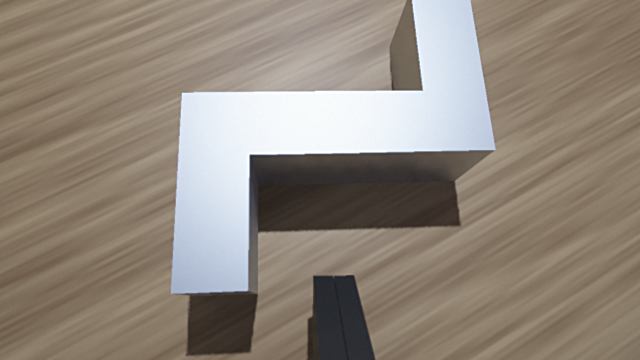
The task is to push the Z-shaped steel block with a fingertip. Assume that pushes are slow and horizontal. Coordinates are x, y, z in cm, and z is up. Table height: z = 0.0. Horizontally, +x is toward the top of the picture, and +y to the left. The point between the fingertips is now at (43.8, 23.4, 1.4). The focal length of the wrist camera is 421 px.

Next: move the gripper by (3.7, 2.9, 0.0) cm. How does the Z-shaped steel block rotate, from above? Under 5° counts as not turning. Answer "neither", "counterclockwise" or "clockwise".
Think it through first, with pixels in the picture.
The push goes from (332, 302) to (227, 166).
In the picture, it goes mostly up.
The center of mass is at (334, 141).
The push's line passes left of the center of mass.
Pushing up, left of the center of mass, turns it clockwise.
Answer: clockwise

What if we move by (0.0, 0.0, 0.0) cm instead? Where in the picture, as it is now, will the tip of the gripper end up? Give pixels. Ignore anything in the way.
(333, 302)
